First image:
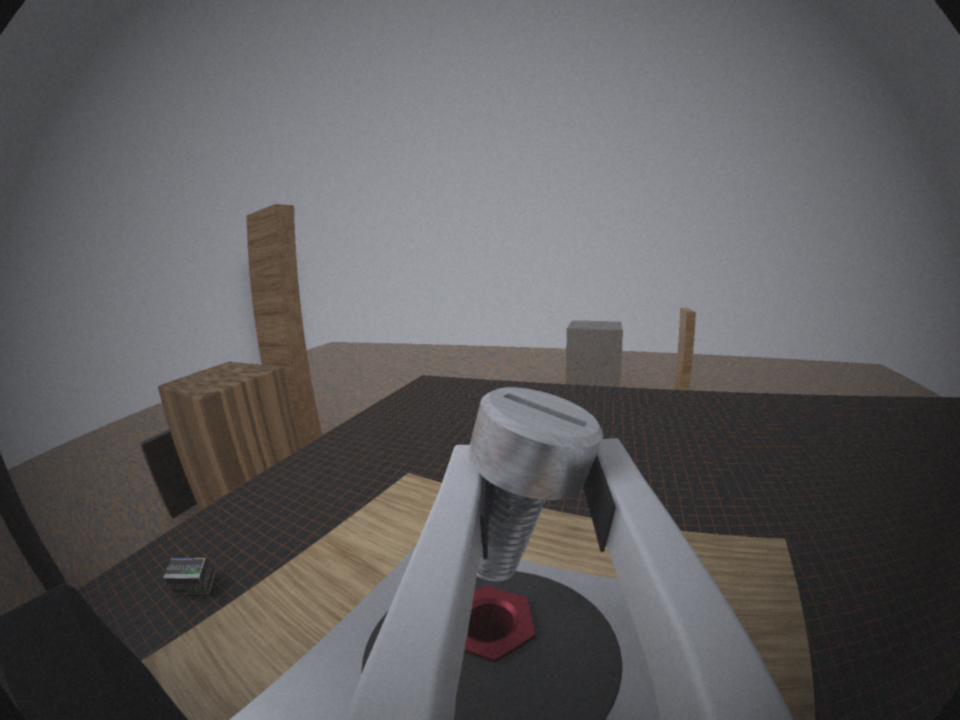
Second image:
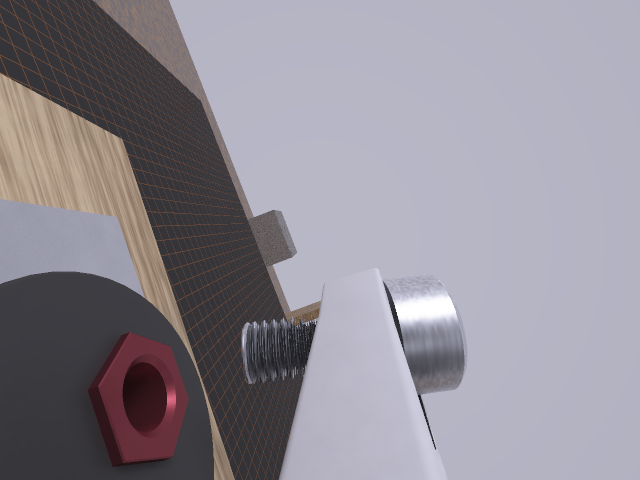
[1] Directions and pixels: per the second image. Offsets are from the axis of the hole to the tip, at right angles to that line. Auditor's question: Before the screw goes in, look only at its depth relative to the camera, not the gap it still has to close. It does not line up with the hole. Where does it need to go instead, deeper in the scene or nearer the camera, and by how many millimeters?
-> Nearer the camera, 5.3 mm

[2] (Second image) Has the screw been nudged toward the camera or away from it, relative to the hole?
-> Away from it

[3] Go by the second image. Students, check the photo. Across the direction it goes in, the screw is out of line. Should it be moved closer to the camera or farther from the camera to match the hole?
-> Closer

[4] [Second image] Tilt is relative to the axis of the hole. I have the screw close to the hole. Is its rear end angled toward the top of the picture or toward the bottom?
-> Bottom

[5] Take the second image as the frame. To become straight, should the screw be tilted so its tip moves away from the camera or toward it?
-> It should be tilted so its tip moves away from the camera.

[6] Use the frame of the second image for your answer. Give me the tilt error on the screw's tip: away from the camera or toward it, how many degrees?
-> Toward the camera, 10°

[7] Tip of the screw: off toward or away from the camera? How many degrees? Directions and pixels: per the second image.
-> Toward, 10°

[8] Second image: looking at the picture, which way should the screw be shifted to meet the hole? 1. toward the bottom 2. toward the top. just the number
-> 1

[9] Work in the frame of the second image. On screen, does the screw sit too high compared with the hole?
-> Yes

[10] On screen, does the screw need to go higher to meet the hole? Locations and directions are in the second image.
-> No
